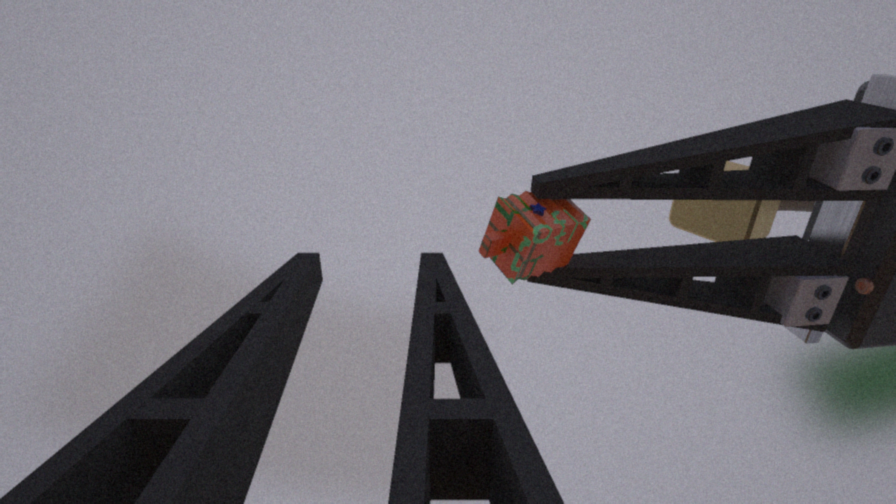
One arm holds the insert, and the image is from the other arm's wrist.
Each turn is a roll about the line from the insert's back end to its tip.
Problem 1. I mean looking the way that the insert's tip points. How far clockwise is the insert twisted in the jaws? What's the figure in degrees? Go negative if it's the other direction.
-19
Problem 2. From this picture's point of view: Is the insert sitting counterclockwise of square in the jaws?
No
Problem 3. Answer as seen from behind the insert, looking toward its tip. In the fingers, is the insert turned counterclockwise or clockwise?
Counterclockwise
